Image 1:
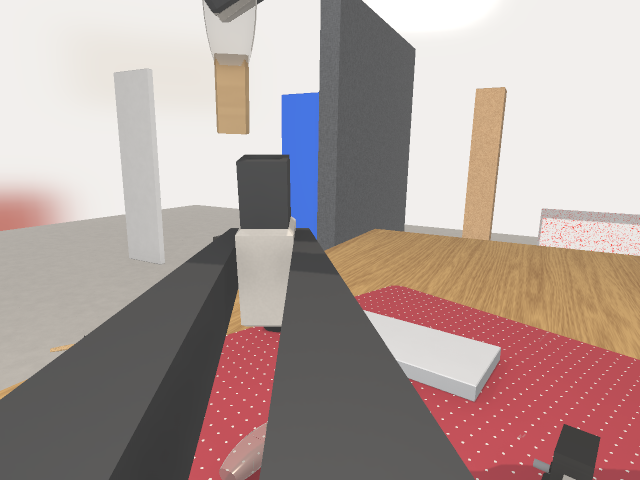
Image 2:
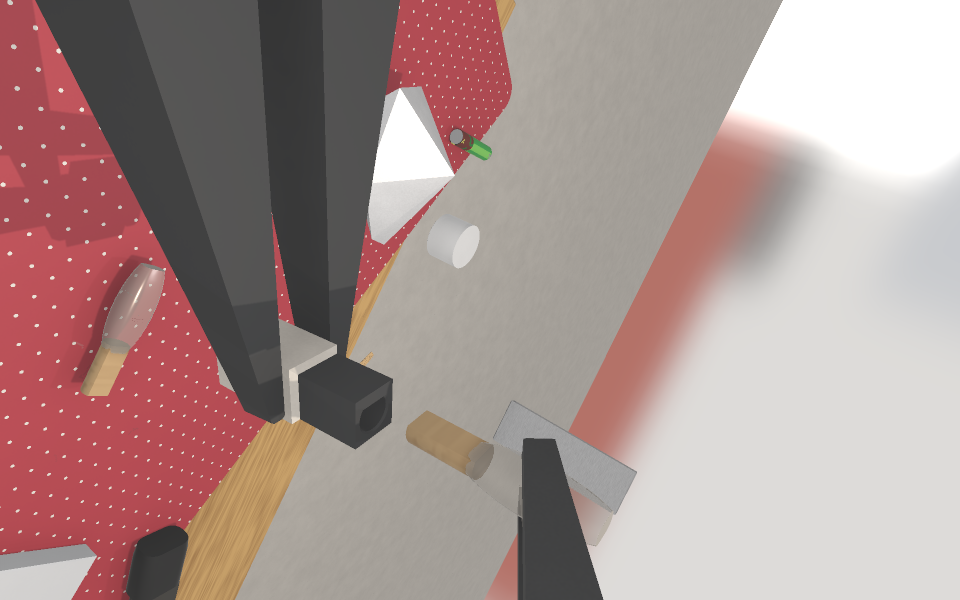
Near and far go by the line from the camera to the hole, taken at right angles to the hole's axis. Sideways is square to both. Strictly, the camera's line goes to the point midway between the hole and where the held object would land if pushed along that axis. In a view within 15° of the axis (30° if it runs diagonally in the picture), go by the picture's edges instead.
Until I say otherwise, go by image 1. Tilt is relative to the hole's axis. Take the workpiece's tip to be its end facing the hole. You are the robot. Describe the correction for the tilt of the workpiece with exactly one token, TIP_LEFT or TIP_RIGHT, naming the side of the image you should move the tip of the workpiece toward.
TIP_RIGHT
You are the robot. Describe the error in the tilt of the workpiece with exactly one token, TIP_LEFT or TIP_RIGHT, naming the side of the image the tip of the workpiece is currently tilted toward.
TIP_LEFT
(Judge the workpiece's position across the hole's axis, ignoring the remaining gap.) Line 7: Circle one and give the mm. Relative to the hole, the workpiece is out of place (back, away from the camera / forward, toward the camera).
Back, away from the camera, 8.2 mm
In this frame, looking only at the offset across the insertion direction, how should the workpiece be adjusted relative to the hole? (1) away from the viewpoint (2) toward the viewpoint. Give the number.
2
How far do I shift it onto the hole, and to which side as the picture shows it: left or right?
8.8 mm to the right
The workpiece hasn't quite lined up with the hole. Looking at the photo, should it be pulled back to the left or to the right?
It should be pulled back to the right.
